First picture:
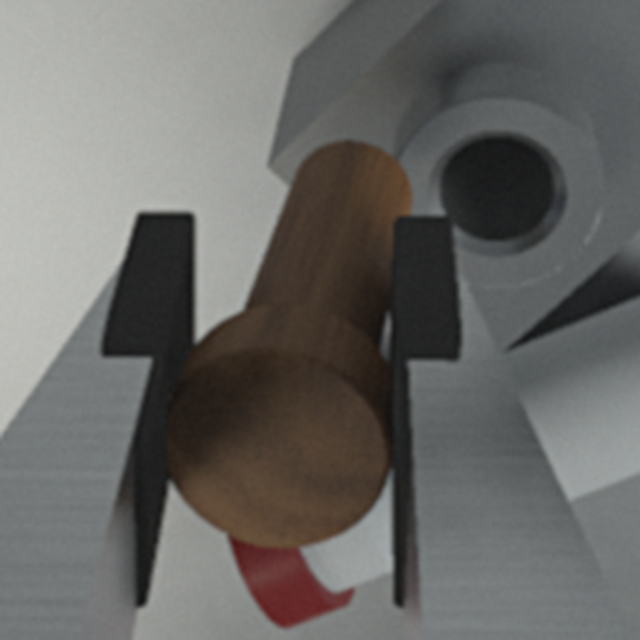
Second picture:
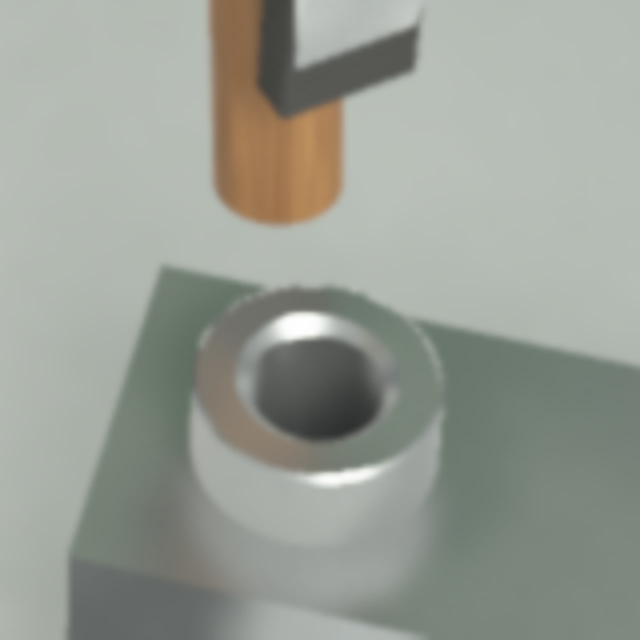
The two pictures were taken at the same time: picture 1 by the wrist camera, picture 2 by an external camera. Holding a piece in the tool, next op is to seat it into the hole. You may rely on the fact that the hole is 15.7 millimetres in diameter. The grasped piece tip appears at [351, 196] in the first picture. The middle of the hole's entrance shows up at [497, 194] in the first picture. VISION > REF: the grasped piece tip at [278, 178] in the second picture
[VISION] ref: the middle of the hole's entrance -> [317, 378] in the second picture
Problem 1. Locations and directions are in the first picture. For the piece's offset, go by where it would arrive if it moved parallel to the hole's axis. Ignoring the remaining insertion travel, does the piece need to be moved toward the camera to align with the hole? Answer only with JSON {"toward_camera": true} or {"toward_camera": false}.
{"toward_camera": false}
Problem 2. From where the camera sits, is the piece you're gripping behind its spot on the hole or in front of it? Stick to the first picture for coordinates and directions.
In front
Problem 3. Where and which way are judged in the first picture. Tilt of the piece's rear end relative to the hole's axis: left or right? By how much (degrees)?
4.4° left
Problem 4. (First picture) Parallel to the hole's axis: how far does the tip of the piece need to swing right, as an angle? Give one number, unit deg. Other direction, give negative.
-4.4
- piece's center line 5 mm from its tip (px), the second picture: [277, 146]
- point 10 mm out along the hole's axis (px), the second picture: [320, 319]
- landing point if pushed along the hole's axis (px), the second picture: [275, 251]
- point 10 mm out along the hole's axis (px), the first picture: [499, 230]
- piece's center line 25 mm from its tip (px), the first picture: [321, 298]
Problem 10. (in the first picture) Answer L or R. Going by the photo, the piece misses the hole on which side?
L
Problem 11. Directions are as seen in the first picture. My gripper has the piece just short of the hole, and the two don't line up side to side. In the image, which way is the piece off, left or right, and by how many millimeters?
Left, 18.7 mm
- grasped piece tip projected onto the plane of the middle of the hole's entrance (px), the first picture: [357, 154]
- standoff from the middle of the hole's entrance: 12.2 mm
